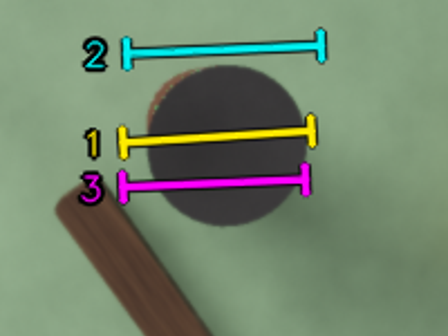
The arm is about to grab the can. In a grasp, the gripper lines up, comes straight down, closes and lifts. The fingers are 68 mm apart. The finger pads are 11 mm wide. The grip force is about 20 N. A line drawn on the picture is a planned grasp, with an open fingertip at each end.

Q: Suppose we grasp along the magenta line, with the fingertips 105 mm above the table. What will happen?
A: It's held firmly, and lifts cleanly.
